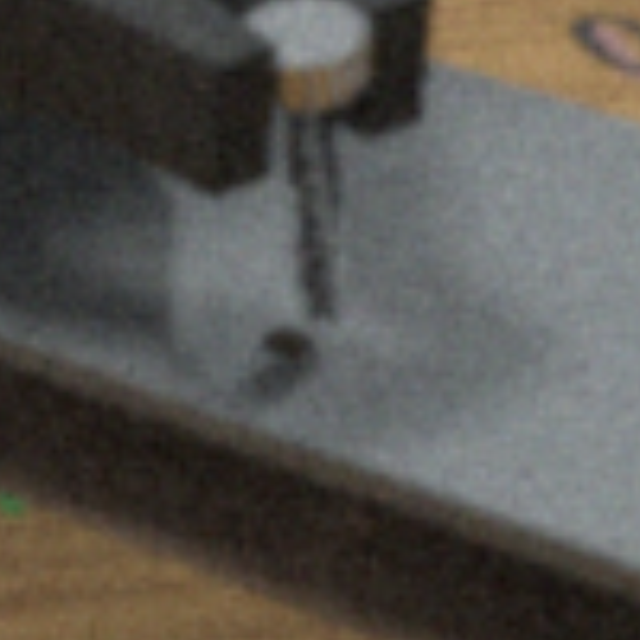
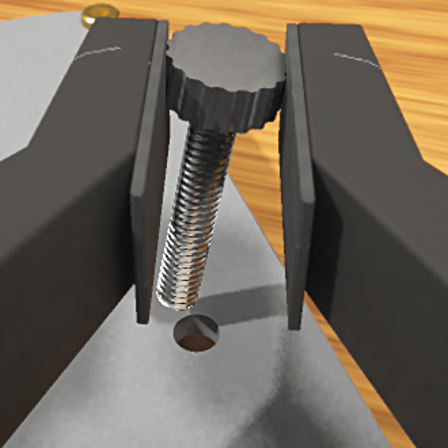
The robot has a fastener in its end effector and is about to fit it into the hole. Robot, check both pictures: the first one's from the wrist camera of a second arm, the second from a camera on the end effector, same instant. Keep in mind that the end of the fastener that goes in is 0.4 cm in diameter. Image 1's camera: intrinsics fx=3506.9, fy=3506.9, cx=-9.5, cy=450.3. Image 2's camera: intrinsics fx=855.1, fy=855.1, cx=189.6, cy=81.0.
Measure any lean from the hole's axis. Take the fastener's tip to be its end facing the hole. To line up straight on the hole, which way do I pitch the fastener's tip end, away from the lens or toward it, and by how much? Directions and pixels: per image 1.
Toward the lens, 6°
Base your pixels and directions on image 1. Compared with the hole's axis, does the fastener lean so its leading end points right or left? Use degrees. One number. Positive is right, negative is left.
+7
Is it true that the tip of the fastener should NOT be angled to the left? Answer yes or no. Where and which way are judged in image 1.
no
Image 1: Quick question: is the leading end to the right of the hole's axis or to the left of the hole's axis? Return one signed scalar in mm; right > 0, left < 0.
+2.5
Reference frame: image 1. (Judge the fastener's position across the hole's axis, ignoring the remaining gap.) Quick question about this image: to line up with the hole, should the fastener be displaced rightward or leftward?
It should be displaced leftward.
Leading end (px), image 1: [322, 310]
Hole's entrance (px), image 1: [288, 341]
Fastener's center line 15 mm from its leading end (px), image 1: [312, 158]
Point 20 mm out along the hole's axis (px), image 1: [304, 126]
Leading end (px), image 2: [176, 295]
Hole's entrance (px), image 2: [196, 332]
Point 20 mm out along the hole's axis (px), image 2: [198, 166]
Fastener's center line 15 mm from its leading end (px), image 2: [202, 173]
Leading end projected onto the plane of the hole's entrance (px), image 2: [176, 318]
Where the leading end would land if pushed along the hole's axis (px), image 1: [320, 343]
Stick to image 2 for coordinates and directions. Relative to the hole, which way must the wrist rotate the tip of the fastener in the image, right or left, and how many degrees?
Right, 9 degrees
